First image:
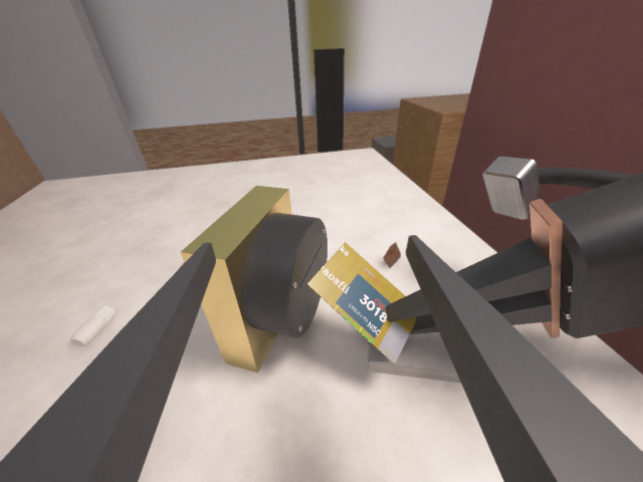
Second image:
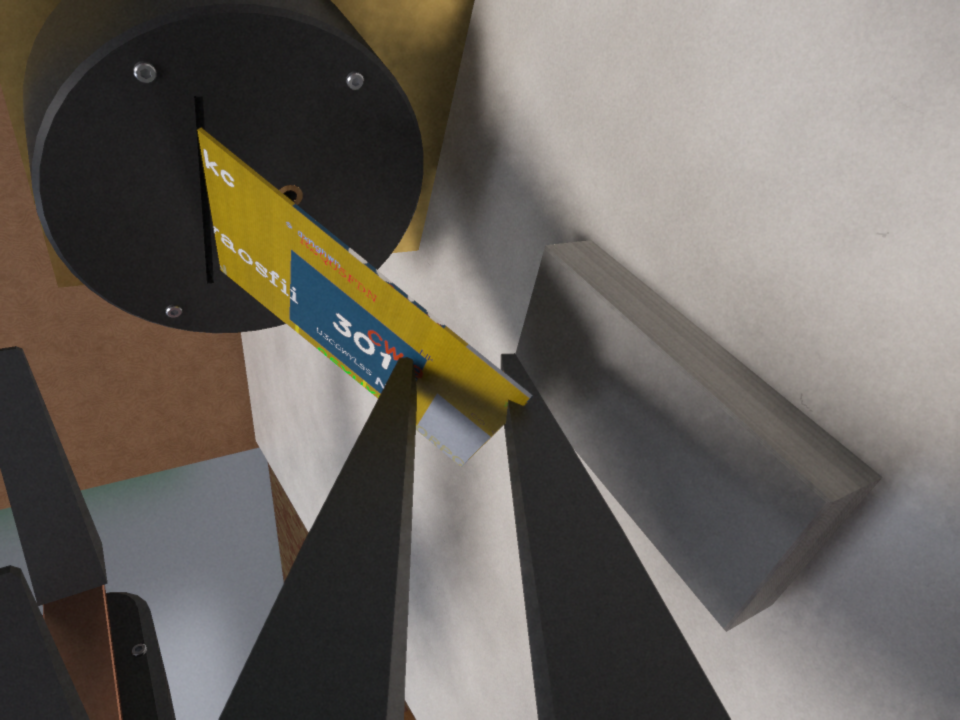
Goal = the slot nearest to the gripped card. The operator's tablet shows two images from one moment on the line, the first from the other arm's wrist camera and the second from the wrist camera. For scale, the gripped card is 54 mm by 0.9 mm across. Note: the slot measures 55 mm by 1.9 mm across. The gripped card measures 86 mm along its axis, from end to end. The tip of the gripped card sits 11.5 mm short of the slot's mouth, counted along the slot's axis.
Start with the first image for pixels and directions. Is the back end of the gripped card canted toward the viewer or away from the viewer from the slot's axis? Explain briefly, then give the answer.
If it were straight, the gripped card would be seen about 77° from end-on
It's seen about 90° from end-on
Its back end leans 90 - 77 = 13° away from the viewer, so its tip points toward the viewer
=> Away
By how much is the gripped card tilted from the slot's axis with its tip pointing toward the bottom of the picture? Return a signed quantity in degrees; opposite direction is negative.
-33
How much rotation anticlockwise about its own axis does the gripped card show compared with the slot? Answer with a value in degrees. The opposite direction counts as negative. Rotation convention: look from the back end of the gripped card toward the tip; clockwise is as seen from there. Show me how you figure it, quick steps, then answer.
Across its tip, its midline runs from (308, 282) to (344, 242)
Matched to the slot, that would run from (311, 279) to (341, 246)
So it's rolled about 12° anticlockwise
=> 12
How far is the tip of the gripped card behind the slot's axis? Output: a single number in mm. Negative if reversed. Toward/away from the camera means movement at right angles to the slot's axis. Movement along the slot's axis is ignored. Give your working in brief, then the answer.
The first image: tip at (327, 261), slot at (311, 263)
The second image: tip at (211, 209), slot at (205, 200)
Let g be the gap along the axis, d the offset away from the first image's camera, and s the offset downward in the first image
s ≈ -3.9 mm
In the first image it looks 12.0 mm out along the axis: 0.96 g + 0.27 d = 12.0
In the second image it looks 0.7 mm across the axis (right is positive): 0.82 d + 0.57 s = 0.7
Solving: g = 11.5 mm, d = 3.6 mm
=> 3.6
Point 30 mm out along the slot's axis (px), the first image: (348, 270)
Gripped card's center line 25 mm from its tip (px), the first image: (350, 282)
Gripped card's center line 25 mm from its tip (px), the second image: (291, 274)
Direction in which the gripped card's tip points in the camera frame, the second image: [-0.78, -0.63, 0.04]
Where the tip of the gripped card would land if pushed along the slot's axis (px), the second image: (201, 182)
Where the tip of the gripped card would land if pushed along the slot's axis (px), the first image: (313, 259)
